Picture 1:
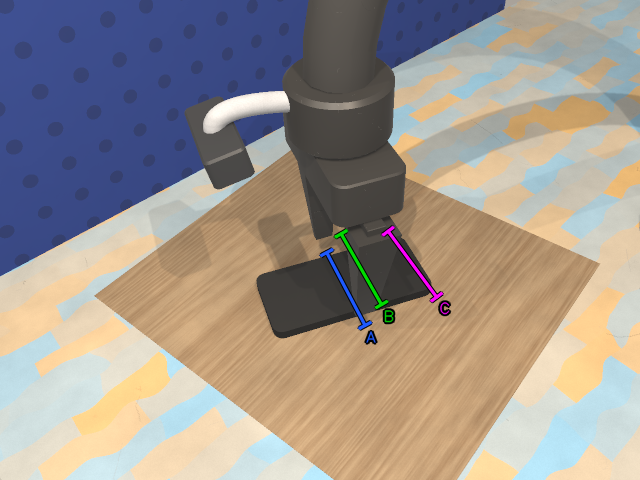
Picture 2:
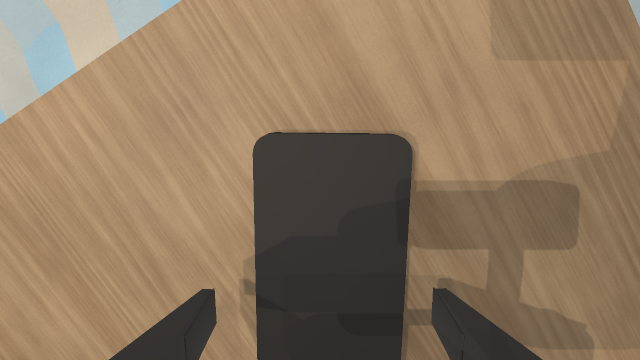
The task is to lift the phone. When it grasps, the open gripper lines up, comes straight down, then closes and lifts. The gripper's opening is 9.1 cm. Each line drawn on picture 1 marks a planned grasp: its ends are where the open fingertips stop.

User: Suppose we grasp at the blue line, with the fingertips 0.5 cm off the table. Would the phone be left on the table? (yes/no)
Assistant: no
